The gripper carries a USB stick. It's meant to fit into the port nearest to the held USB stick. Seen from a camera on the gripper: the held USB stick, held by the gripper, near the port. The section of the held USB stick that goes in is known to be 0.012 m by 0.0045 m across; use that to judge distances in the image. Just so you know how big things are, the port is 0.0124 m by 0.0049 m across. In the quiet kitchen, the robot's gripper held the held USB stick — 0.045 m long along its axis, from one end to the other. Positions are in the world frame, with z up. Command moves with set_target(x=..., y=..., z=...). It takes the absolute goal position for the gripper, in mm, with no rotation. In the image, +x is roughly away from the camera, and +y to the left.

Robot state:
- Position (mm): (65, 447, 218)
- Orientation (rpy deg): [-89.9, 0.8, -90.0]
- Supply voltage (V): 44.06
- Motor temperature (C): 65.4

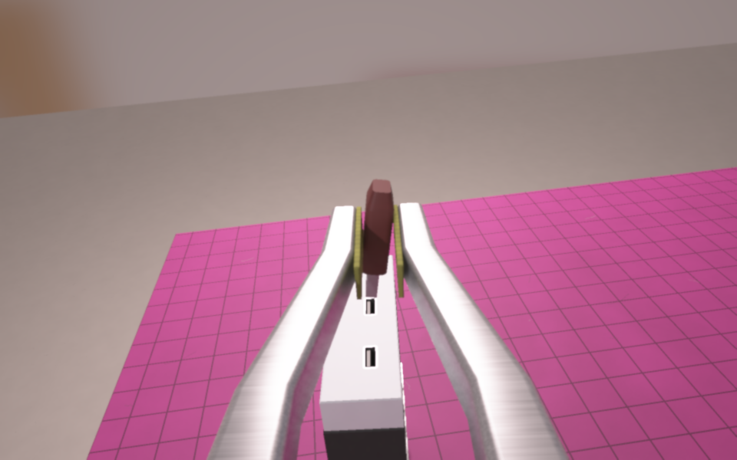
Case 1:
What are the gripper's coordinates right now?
(65, 447, 218)
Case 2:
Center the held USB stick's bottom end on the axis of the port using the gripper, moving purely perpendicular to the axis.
set_target(x=66, y=450, z=218)
